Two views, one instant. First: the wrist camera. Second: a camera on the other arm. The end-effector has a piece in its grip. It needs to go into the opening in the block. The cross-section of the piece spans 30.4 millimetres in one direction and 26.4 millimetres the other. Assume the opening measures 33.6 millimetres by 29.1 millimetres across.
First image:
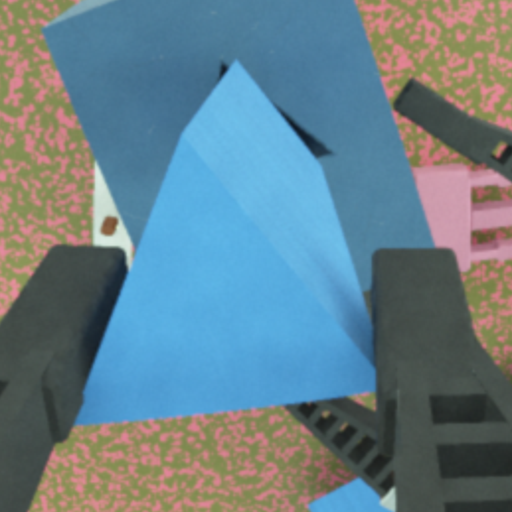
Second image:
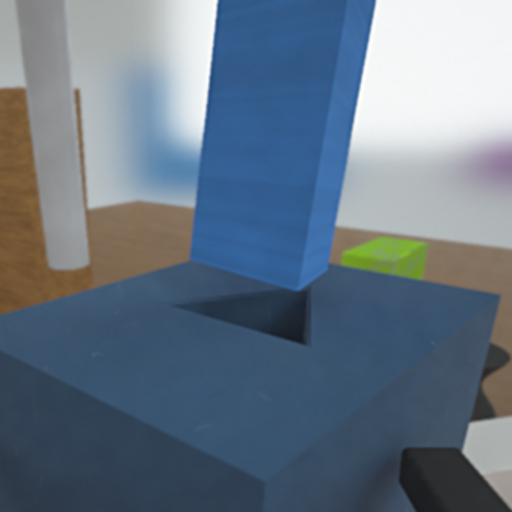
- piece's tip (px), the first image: (247, 136)
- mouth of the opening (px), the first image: (250, 140)
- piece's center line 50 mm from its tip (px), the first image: (240, 179)
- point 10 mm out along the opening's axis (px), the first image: (251, 153)
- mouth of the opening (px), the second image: (258, 308)
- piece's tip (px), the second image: (270, 272)
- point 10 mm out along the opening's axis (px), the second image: (261, 260)
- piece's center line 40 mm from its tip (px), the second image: (304, 48)
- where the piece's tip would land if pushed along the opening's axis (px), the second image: (267, 305)
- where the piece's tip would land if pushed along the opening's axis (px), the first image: (247, 128)
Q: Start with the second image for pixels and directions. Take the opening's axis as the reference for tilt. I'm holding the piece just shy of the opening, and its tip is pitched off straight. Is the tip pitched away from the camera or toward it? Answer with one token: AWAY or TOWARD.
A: TOWARD
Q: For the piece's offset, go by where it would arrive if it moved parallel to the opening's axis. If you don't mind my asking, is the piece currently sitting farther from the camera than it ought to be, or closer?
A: farther
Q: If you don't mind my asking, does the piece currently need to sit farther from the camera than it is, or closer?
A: closer
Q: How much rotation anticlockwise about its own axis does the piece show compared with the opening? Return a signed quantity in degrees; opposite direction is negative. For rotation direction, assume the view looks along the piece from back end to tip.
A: -11.6
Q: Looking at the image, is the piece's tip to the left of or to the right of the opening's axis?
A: right
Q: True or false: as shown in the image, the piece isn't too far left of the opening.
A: True
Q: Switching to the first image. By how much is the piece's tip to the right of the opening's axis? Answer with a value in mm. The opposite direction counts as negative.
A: -0.6
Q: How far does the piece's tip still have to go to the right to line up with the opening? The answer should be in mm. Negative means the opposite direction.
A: 0.6
